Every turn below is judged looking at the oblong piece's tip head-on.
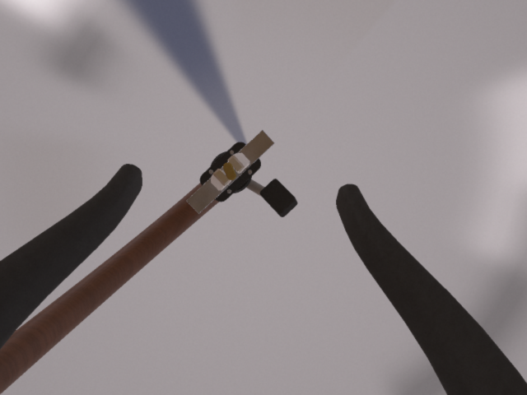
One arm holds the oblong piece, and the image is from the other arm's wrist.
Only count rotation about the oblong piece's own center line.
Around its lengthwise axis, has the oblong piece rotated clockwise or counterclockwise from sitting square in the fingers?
Clockwise

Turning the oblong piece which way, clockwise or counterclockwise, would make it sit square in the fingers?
Counterclockwise
